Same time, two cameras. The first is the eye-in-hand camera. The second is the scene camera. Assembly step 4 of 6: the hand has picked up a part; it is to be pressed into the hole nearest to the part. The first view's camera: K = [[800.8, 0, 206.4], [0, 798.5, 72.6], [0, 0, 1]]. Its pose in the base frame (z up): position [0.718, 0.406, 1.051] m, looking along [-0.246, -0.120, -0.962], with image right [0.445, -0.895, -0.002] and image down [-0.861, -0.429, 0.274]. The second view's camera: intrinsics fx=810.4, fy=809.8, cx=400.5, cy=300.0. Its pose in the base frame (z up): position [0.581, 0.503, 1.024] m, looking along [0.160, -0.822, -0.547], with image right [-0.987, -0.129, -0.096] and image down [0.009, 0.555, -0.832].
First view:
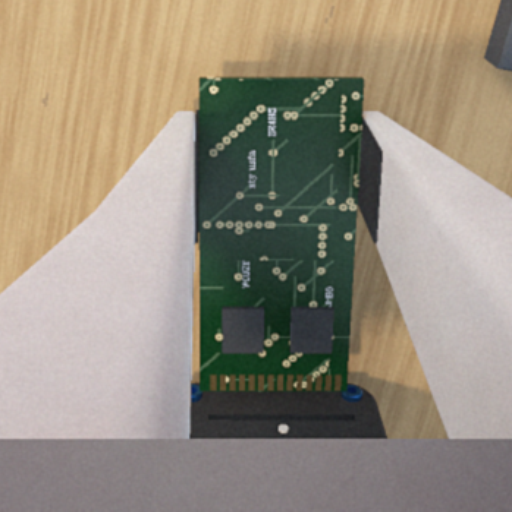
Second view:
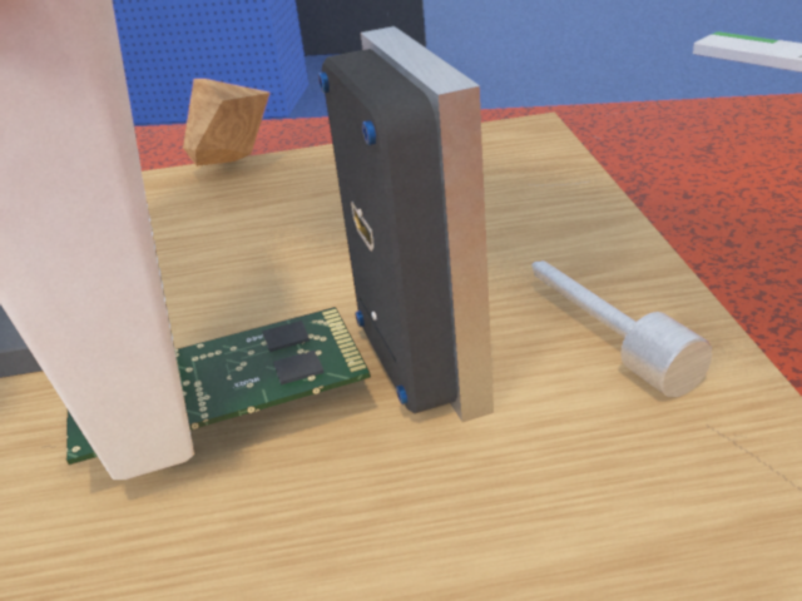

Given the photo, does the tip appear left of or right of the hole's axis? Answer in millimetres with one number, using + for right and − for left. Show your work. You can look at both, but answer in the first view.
Tip at [273, 389], hole at [281, 417]
Gap along the axis ≈ 7.0 mm
Pushed straight in, it lands at [272, 417]
Its miss has a component of 9.6 px left
Scale that way ≈ 4.73 px/mm
Offset = 9.6 / 4.73 = 2.0 mm
So: -2.0

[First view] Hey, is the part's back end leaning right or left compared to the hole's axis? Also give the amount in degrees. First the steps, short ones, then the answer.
Tip at [273, 389]
50 mm back along its center line: [278, 168]
If it were straight, that would be at [278, 168]
The difference has a component of 0.0 px right
At about 5.2 px/mm, that's 0.0 / 5.2 = 0.0 mm
Its back end leans asin(0.0 / 50) = 0° that way
So: 0°
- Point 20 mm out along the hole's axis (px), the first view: [284, 335]
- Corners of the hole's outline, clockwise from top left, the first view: [208, 413], [354, 413], [356, 420], [208, 420]
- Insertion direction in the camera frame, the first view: [0.00, 0.96, 0.27]
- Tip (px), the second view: [352, 339]
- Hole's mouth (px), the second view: [376, 328]
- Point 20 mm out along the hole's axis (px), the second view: [299, 349]
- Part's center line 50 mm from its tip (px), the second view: [148, 396]
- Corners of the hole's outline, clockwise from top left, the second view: [358, 294], [396, 359], [397, 366], [359, 301]
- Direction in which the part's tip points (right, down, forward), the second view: [0.94, -0.25, 0.22]
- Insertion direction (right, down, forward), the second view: [0.94, -0.25, 0.22]
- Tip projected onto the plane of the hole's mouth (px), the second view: [379, 332]
